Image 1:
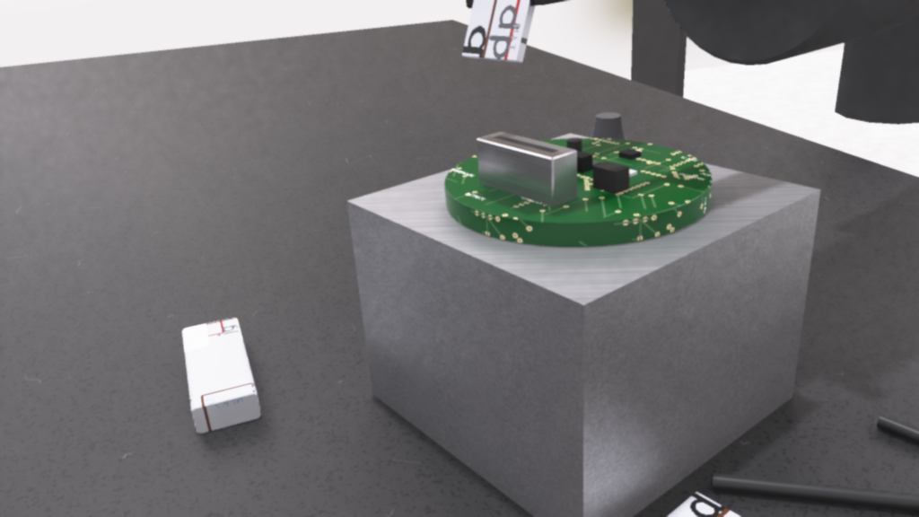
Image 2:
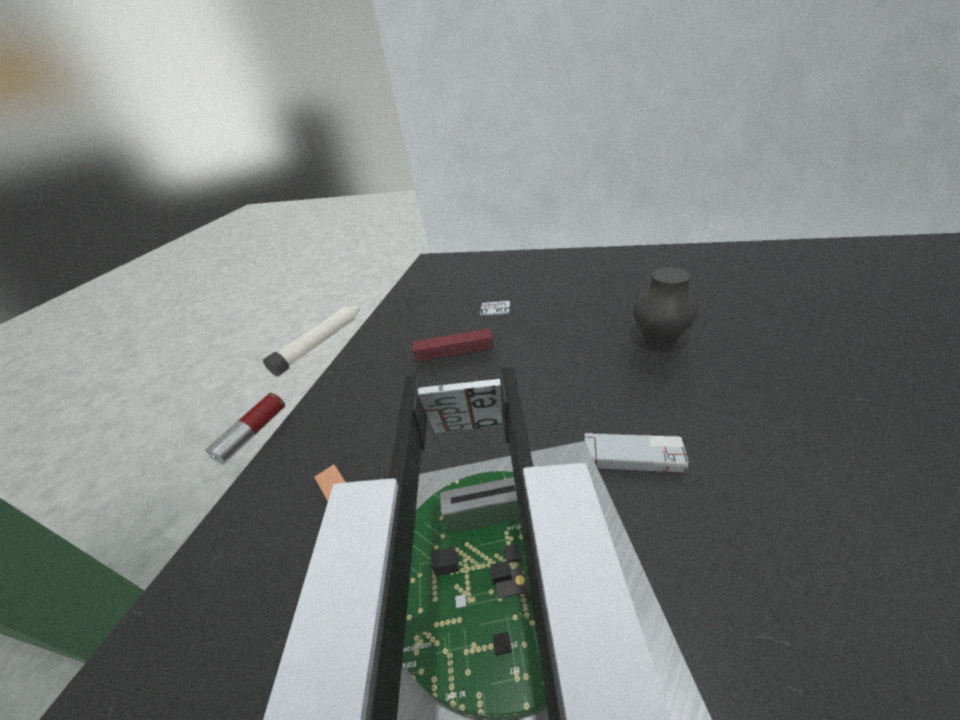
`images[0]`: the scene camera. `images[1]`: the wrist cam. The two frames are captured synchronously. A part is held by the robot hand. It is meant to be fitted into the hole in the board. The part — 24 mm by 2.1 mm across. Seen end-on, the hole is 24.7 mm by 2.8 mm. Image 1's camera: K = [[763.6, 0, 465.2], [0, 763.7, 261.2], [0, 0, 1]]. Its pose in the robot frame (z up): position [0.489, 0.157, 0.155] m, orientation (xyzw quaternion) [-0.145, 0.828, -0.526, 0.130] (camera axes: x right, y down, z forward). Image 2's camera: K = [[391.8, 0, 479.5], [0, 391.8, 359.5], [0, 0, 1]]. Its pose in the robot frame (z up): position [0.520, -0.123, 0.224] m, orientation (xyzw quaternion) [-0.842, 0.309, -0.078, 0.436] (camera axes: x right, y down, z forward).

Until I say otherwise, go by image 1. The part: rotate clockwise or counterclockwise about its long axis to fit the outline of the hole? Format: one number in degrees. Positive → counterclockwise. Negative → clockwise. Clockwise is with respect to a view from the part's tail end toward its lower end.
5

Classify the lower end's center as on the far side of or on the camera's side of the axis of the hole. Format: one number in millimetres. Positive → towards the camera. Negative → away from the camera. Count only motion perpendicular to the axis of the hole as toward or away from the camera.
8

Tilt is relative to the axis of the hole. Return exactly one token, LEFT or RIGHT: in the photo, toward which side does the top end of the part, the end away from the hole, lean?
RIGHT

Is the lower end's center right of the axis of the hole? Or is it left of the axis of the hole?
left

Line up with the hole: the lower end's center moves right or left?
right

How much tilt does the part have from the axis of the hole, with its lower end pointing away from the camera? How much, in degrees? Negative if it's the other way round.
-15
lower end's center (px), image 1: [490, 59]
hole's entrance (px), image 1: [524, 143]
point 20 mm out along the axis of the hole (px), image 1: [522, 72]
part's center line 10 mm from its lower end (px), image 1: [499, 20]
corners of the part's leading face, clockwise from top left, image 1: [461, 55], [516, 60], [522, 62], [467, 57]
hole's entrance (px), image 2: [482, 494]
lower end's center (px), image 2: [468, 426]
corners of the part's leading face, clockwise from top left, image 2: [435, 427], [501, 420], [502, 425], [435, 433]
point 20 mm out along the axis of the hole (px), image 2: [475, 461]
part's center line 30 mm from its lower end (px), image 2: [459, 389]
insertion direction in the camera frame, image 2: [0.14, 0.78, 0.61]
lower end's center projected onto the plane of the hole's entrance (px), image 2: [478, 469]
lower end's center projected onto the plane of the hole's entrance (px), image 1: [495, 152]
